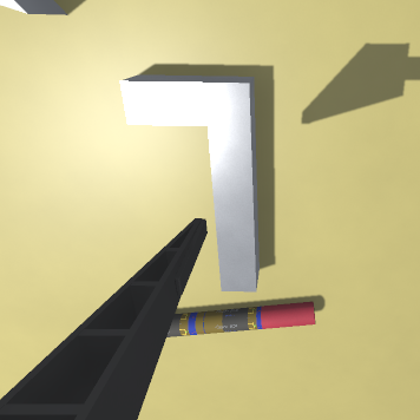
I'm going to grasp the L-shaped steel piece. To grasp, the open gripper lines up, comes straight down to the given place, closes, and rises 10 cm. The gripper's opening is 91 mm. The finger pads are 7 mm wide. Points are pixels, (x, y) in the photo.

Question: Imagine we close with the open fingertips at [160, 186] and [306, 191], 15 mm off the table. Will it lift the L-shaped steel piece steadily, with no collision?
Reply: Yes.
